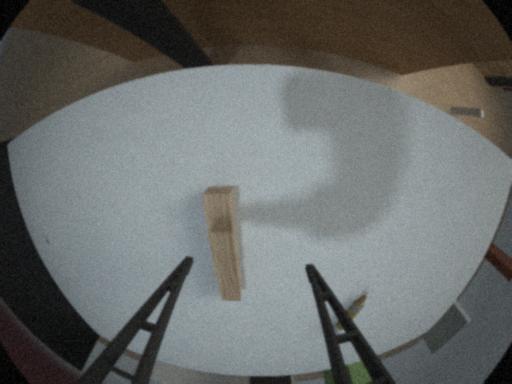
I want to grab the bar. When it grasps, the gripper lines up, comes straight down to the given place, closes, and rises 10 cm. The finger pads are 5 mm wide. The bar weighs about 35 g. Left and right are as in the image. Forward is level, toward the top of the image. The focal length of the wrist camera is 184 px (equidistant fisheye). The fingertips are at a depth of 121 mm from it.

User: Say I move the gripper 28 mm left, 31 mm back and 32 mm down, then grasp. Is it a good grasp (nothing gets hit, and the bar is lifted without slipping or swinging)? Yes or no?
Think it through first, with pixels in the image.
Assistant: Open fingertips: (181, 259) and (263, 268)
Their height above the table: 25 mm
Way in: clear.
Between the pads: nothing. They close 6 mm short of it.
Answer: No
